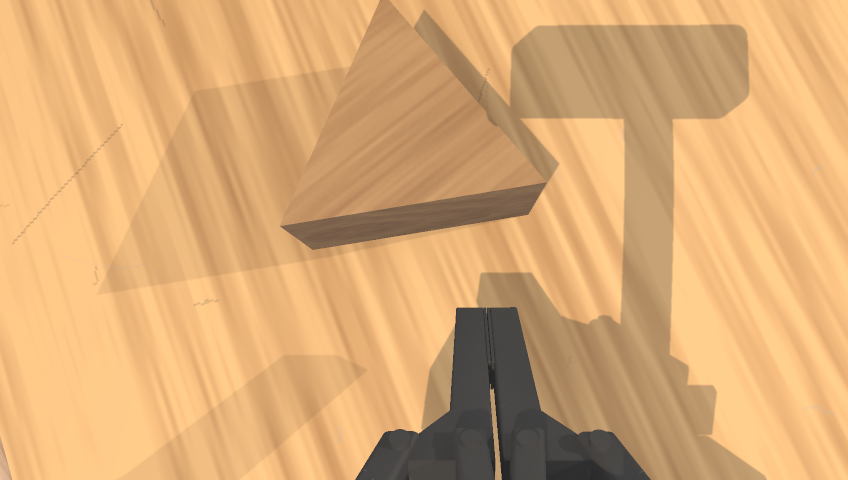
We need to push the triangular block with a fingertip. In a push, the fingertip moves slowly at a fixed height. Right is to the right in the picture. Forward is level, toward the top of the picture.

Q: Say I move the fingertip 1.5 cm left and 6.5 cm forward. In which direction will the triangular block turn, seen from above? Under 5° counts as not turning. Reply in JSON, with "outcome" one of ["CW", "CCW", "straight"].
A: {"outcome": "CCW"}
